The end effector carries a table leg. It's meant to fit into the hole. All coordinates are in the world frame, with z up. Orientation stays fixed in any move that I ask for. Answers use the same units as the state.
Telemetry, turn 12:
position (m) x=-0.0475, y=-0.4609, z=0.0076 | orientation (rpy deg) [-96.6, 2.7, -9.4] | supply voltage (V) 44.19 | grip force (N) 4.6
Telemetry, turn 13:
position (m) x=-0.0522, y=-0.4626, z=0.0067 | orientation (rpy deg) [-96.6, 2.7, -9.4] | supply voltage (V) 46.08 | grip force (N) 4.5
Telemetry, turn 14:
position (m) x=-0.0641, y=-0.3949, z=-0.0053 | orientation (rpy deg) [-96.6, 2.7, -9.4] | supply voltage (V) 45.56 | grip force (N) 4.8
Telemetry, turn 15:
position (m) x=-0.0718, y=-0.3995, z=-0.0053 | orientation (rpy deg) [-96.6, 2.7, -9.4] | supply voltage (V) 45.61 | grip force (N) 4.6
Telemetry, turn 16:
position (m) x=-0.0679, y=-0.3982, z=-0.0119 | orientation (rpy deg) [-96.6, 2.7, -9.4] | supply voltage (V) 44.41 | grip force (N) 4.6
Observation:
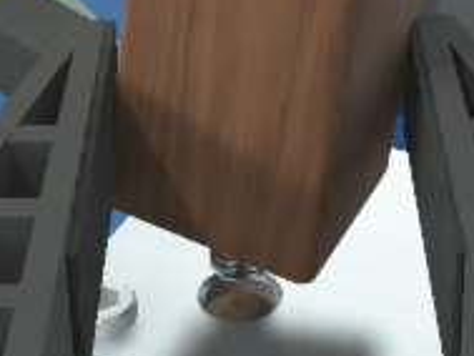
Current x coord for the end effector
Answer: -0.0679 m
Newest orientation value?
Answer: [-96.6, 2.7, -9.4]
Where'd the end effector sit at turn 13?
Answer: x=-0.0522, y=-0.4626, z=0.0067
